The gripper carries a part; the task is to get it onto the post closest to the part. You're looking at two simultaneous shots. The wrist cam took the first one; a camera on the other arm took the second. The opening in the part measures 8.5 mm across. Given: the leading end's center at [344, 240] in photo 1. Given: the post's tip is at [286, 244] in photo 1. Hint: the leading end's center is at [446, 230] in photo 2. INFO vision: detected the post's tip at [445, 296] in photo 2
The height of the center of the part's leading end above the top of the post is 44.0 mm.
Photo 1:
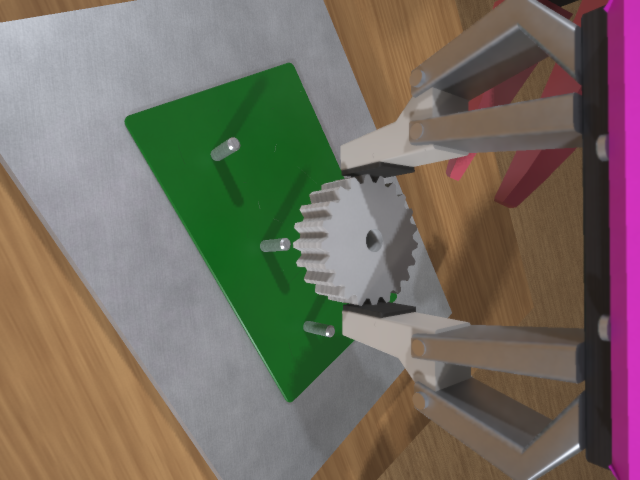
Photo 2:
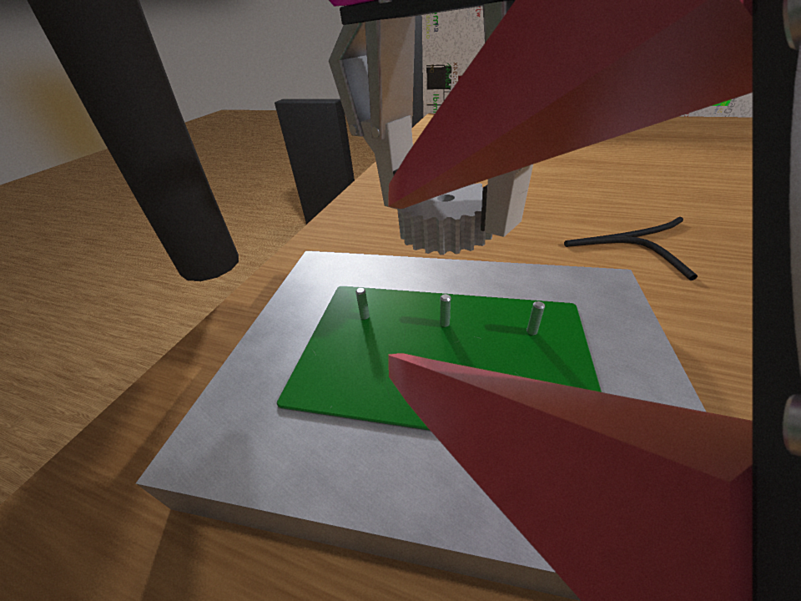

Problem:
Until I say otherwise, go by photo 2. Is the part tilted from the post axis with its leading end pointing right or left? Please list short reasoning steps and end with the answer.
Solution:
Leading end at [446, 230]
10 mm back along its center line: [446, 212]
If it were straight, that would be at [447, 212]
The difference has a component of 0.9 px left
At about 2.04 px/mm, that's 0.9 / 2.04 = 0.4 mm
Its tail end leans asin(0.4 / 10) = 2° that way, so its leading end points right
Answer: Right
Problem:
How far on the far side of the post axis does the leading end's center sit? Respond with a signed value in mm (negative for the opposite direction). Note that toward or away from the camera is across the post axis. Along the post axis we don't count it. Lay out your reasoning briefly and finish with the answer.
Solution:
Photo 2: leading end at [446, 230], post at [445, 296]
Photo 1: leading end at [344, 240], post at [286, 244]
Let g be the gap along the axis, d the offset away from photo 2's camera, and s the offset to the right in photo 2
s ≈ -0.7 mm
In photo 2 it looks 34.0 mm out along the axis: 0.77 g + 0.64 d = 34.0
In photo 1 it looks 22.9 mm out along the axis: 0.52 g - 0.74 d - 0.42 s = 22.9
Solving: g = 43.9 mm, d = 0.3 mm
Answer: +0.3
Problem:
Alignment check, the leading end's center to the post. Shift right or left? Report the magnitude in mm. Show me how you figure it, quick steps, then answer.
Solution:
Leading end at [446, 230], post at [445, 296]
Gap along the axis ≈ 44.0 mm
Pushed straight on, it lands at [444, 296]
Its miss has a component of 1.2 px left
Scale that way ≈ 1.69 px/mm
Offset = 1.2 / 1.69 = 0.7 mm
Answer: Right, 0.7 mm
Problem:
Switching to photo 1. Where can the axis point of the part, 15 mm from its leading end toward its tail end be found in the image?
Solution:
[370, 240]
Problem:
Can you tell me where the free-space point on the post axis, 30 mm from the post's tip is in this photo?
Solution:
[322, 240]
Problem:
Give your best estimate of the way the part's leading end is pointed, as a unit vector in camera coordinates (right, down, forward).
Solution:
[-0.59, 0.01, 0.81]
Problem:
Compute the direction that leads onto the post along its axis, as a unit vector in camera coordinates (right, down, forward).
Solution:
[-0.59, 0.06, 0.81]
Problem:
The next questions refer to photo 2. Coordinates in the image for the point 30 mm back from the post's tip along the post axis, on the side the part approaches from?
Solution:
[447, 253]
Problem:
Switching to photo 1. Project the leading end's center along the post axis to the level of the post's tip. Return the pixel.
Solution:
[286, 245]
